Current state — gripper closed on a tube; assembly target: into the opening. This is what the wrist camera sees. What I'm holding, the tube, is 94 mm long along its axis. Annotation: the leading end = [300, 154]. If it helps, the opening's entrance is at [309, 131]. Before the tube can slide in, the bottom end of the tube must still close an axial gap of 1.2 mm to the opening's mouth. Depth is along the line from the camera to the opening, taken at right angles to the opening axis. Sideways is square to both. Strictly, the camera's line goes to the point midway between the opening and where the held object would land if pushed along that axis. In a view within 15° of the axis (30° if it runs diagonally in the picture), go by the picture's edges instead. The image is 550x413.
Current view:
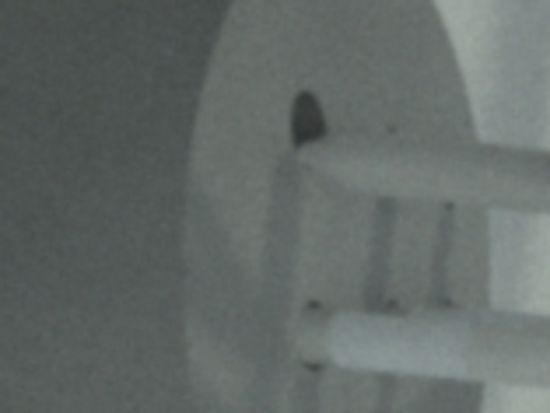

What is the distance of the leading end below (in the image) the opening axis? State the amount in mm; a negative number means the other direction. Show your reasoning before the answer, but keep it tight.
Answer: Leading end at [300, 154], opening at [309, 131]
Gap along the axis ≈ 1.2 mm
Pushed straight in, it lands at [292, 153]
Its miss has a component of 24.1 px down in the image
Scale that way ≈ 6.74 px/mm
Offset = 24.1 / 6.74 = 3.6 mm
Answer: 3.6
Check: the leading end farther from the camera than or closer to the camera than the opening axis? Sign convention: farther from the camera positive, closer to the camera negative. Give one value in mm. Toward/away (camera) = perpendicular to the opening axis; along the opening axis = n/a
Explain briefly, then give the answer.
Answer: Leading end at [300, 154], opening at [309, 131]
Gap along the axis ≈ 1.2 mm
Pushed straight in, it lands at [292, 153]
Its miss has a component of 19.0 px closer to the camera
Scale that way ≈ 3.11 px/mm
Offset = 19.0 / 3.11 = 6.1 mm
Answer: -6.1
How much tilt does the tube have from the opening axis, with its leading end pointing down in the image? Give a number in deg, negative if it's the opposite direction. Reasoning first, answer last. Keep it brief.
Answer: Leading end at [300, 154]
30 mm back along its center line: [487, 175]
If it were straight, that would be at [486, 172]
The difference has a component of 3.0 px down in the image
At about 6.74 px/mm, that's 3.0 / 6.74 = 0.4 mm
Its rear end leans asin(0.4 / 30) = 1° that way, so its leading end points up in the image
Answer: -1
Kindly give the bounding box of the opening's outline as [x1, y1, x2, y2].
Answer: [290, 90, 327, 170]
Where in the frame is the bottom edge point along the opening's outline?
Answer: [312, 170]
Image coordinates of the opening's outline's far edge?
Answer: [327, 133]
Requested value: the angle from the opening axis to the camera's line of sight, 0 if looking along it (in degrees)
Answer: 63
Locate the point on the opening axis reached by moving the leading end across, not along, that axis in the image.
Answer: [317, 131]
